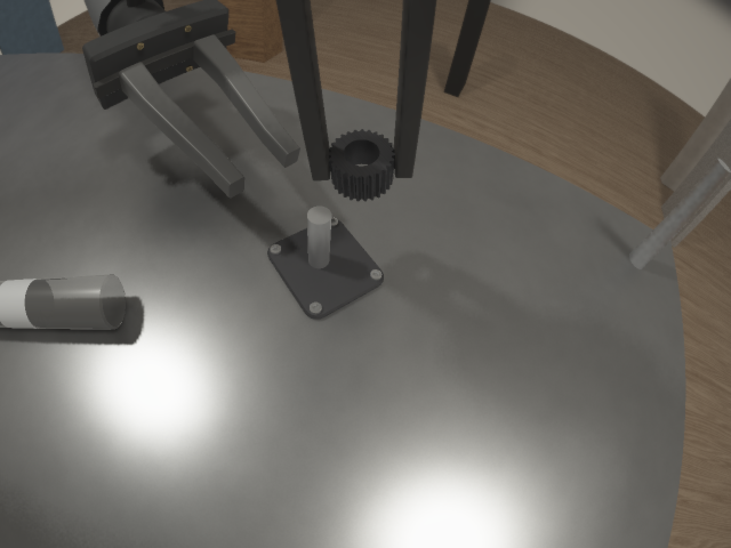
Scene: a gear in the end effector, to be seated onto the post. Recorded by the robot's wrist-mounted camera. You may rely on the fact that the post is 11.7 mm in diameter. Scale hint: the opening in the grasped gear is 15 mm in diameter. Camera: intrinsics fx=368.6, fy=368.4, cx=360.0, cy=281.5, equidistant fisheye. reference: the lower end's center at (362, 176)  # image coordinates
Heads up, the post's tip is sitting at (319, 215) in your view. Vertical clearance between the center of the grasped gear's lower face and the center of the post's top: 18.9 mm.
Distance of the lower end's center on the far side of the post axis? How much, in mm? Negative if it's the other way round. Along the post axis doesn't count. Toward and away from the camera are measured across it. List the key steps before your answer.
Lower end at (362, 176), post at (319, 215)
Gap along the axis ≈ 18.9 mm
Pushed straight on, it lands at (358, 205)
Its miss has a component of 12.8 px away from the camera
Scale that way ≈ 1.53 px/mm
Offset = 12.8 / 1.53 = 8.4 mm
=> +8.4
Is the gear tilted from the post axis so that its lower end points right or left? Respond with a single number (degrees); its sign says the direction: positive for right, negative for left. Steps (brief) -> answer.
Lower end at (362, 176)
10 mm back along its center line: (361, 162)
If it were straight, that would be at (364, 159)
The difference has a component of 2.7 px left
At about 2.34 px/mm, that's 2.7 / 2.34 = 1.2 mm
Its rear end leans asin(1.2 / 10) = 7° that way, so its lower end points right
=> +7
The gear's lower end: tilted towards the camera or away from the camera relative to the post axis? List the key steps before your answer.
If it were straight, the gear would be seen about 48° from end-on
It's seen about 38° from end-on
Its rear end leans 48 - 38 = 10° towards the camera, so its lower end points away from the camera
=> Away
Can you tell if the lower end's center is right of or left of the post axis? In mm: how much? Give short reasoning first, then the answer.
Lower end at (362, 176), post at (319, 215)
Gap along the axis ≈ 18.9 mm
Pushed straight on, it lands at (358, 205)
Its miss has a component of 38.2 px right
Scale that way ≈ 2.09 px/mm
Offset = 38.2 / 2.09 = 18.3 mm
=> 18.3 mm right
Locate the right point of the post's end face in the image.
(331, 215)
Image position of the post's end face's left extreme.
(307, 214)
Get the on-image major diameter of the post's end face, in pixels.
25
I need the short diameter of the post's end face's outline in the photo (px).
18
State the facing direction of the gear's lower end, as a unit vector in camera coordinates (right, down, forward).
[0.02, 0.37, 0.93]
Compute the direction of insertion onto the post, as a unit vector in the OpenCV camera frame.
[-0.10, 0.52, 0.85]
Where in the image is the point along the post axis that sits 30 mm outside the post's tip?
(320, 167)
